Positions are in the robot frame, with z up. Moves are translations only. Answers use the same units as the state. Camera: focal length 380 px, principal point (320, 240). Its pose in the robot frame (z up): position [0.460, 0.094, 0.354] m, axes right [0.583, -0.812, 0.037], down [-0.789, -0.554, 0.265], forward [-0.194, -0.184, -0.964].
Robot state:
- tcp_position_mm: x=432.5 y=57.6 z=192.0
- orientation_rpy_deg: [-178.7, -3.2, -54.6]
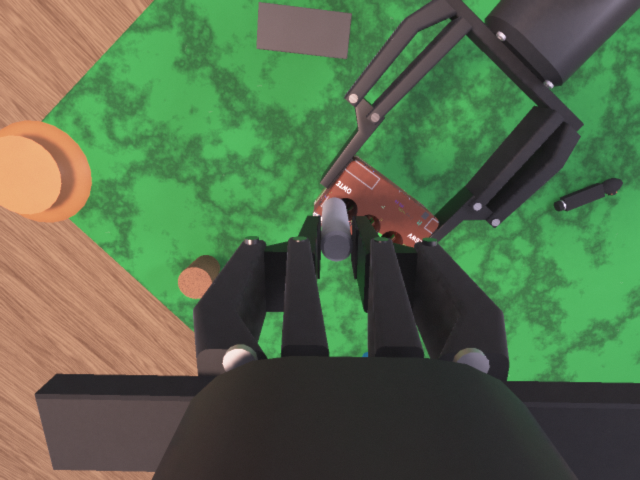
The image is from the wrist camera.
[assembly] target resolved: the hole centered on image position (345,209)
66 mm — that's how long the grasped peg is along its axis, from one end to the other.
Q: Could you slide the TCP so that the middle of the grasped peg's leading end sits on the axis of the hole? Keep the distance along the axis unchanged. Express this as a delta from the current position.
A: x=2.9 y=-6.0 z=0.3
